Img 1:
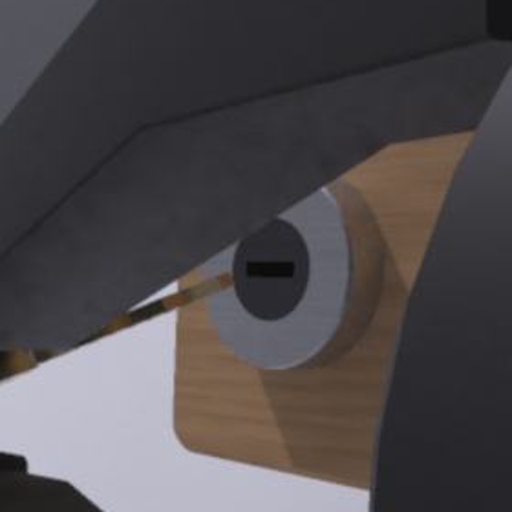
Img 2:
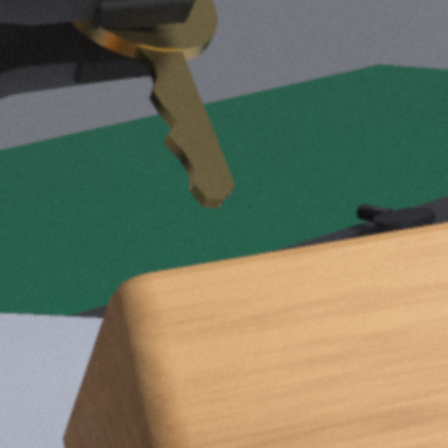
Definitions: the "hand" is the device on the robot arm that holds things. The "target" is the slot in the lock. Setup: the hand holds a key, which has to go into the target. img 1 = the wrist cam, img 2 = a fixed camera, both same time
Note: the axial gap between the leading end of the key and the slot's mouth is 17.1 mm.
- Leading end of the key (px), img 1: (225, 280)
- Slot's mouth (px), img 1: (269, 269)
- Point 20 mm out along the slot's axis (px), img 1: (151, 267)
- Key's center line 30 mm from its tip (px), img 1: (32, 358)
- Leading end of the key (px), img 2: (212, 203)
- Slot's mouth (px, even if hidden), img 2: (316, 296)
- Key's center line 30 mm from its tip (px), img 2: (160, 63)
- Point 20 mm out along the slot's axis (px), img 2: (281, 169)
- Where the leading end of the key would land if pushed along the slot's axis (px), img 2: (240, 313)
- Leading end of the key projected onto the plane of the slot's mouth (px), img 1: (331, 281)
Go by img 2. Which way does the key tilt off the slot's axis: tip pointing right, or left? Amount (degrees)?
Right, 5 degrees
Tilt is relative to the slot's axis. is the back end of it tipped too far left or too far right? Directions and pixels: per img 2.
left
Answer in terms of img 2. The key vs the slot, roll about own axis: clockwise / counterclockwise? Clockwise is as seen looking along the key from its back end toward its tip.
Counterclockwise
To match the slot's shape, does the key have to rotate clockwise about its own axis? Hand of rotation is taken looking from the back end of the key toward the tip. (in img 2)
Yes
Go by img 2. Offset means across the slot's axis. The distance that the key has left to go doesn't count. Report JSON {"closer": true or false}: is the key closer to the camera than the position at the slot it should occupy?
{"closer": true}
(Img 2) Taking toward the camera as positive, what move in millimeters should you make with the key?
-1.6 mm
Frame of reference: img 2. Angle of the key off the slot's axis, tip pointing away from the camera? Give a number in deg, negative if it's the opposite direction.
-18
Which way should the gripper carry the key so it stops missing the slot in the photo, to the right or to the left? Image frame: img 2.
It should carry it to the right.
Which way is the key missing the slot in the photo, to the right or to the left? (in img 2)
It's missing it to the left.
